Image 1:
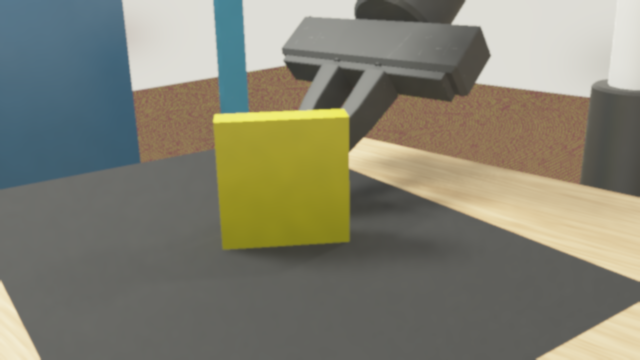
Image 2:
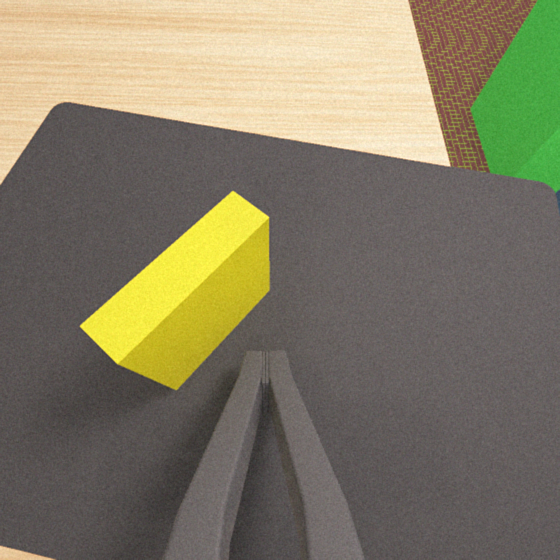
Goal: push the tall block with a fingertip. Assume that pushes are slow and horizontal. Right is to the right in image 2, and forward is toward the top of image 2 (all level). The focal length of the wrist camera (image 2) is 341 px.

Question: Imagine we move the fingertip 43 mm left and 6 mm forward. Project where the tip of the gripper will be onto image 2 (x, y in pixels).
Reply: (174, 352)

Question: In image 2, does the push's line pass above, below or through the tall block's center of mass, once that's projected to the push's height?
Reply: Below it

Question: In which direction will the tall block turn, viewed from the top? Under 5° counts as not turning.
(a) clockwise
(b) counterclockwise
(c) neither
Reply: a
